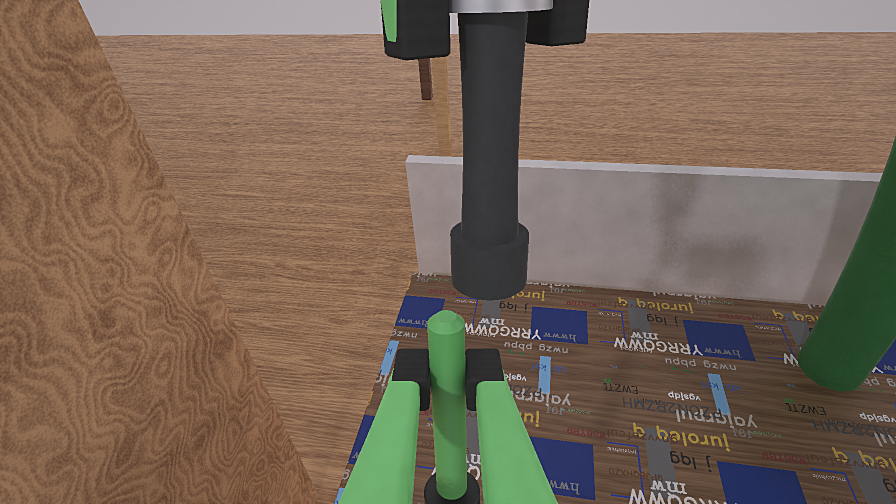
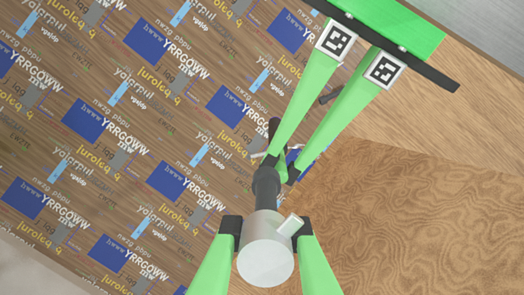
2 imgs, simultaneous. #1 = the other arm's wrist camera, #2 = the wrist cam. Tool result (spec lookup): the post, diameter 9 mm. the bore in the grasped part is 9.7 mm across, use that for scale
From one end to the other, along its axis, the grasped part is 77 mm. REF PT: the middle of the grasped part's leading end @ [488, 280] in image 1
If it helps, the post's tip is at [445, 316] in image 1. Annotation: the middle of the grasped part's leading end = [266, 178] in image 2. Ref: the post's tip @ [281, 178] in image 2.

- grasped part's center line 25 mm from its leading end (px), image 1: [490, 177]
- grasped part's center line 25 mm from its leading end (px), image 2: [266, 197]

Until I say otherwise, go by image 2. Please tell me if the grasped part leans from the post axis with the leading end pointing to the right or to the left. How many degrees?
0.0°
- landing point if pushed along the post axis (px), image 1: [488, 311]
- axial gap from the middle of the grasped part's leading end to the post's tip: 9 mm

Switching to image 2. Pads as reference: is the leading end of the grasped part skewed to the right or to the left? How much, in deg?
0.0°

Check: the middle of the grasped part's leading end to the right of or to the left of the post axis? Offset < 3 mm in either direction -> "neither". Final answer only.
left

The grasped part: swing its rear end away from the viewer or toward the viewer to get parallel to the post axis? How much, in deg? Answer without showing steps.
0.0°
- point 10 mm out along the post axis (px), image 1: [444, 280]

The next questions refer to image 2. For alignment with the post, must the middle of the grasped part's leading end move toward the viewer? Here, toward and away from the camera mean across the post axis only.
no
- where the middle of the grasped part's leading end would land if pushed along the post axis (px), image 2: [266, 173]

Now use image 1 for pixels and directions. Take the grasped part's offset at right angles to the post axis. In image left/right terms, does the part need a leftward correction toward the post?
Yes

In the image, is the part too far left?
No
